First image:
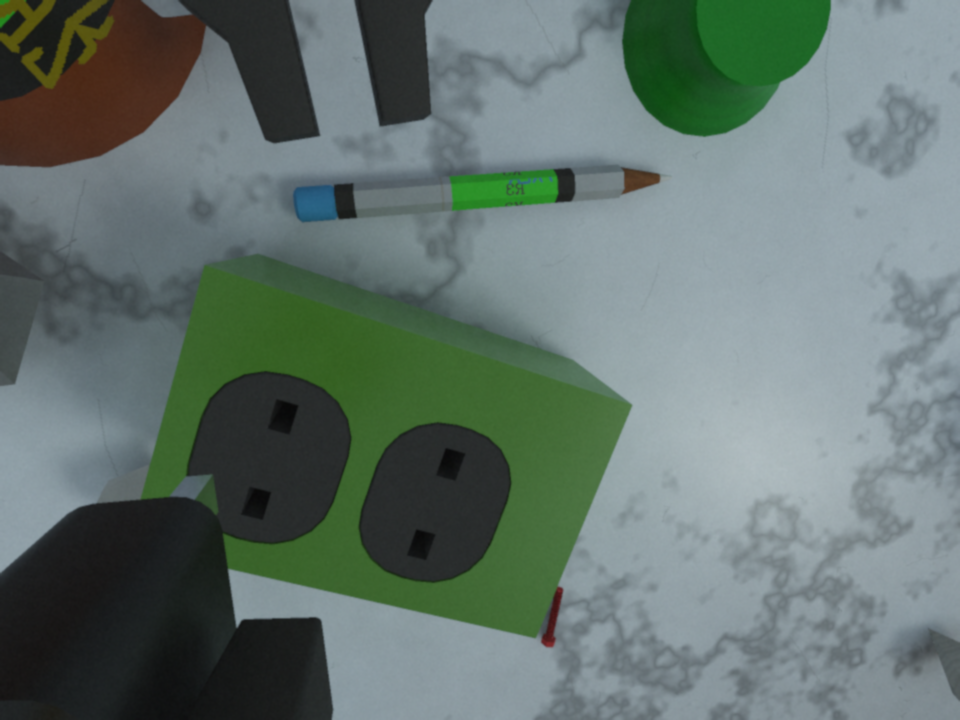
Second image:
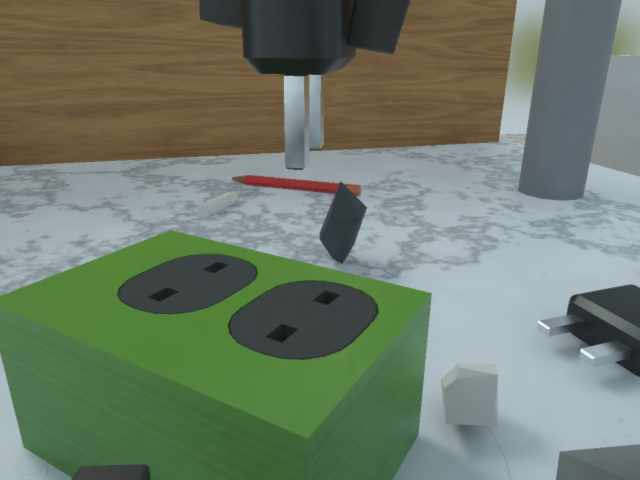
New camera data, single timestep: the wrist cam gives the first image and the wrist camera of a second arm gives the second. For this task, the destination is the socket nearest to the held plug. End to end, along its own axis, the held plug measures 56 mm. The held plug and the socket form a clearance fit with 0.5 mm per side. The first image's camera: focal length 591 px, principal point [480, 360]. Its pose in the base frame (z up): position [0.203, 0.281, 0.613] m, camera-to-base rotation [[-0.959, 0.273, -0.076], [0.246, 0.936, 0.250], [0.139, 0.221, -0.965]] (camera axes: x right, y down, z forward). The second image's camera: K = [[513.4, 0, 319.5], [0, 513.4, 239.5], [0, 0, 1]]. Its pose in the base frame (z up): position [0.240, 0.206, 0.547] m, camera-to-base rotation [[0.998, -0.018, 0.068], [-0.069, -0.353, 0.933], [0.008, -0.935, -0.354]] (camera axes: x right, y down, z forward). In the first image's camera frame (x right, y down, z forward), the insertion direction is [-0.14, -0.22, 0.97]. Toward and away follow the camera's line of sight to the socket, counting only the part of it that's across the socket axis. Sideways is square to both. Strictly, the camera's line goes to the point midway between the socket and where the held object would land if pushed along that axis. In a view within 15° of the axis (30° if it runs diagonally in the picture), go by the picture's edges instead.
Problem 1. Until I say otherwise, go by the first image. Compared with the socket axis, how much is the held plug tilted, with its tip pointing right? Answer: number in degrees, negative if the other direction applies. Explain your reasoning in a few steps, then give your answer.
Tip at [212, 556]
30 mm back along its center line: [132, 701]
If it were straight, that would be at [132, 701]
The difference has a component of 0.0 px right
At about 9.37 px/mm, that's 0.0 / 9.37 = 0.0 mm
Its tail end leans asin(0.0 / 30) = 0° that way
So: 0

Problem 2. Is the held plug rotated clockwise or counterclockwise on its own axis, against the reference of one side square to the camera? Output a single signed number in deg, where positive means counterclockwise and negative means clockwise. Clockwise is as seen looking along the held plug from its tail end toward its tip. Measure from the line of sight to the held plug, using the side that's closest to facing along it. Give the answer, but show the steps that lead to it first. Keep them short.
Across its tip, its midline runs from [199, 557] to [225, 554]
Square to the camera, that would run from [200, 551] to [224, 561]
So it's rolled about 32° counterclockwise
So: +32

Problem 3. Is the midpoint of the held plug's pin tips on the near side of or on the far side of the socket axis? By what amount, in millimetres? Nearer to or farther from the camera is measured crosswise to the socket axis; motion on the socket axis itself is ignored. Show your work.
The first image: tip at [212, 556], socket at [269, 460]
The second image: tip at [306, 156], socket at [305, 314]
Let g be the gap along the axis, d the offset away from the first image's camera, and s the offset to the right in the first image
s ≈ -0.8 mm
In the first image it looks 16.9 mm out along the axis: 0.42 g + 0.91 d + 0.01 s = 16.9
In the second image it looks 36.0 mm out along the axis: 0.88 g + 0.36 d + 0.32 s = 36.0
Solving: g = 41.4 mm, d = -0.5 mm
So: 0.5 mm to the near side

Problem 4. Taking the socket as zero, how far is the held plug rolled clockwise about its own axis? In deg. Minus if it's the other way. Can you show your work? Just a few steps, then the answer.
Across its tip, its midline runs from [199, 557] to [225, 554]
Matched to the socket, that would run from [199, 553] to [225, 559]
So it's rolled about 22° counterclockwise
So: -22
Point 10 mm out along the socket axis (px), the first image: [259, 478]
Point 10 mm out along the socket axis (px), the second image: [305, 279]
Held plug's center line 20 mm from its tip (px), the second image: [306, 65]
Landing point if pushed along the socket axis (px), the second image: [306, 315]
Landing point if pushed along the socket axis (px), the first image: [266, 457]
